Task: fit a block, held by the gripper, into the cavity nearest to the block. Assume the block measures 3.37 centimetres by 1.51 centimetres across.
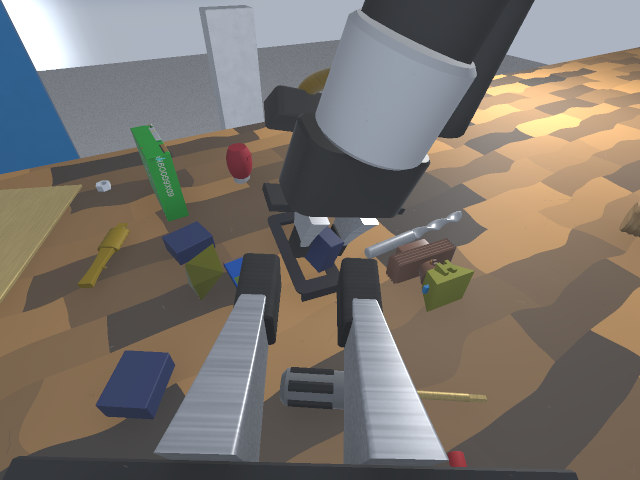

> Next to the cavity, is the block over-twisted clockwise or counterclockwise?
counterclockwise
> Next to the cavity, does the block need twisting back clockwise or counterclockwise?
clockwise
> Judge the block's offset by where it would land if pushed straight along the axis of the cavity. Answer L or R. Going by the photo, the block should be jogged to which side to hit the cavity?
L
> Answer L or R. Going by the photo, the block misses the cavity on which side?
R
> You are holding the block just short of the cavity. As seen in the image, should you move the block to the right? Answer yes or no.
No
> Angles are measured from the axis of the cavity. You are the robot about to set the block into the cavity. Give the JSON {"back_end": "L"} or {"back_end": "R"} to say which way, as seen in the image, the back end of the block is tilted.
{"back_end": "R"}
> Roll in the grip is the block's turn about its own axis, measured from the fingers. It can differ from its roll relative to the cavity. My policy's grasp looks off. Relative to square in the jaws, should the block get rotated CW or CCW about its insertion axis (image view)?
CW
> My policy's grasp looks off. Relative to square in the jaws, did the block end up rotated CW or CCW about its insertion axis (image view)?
CCW
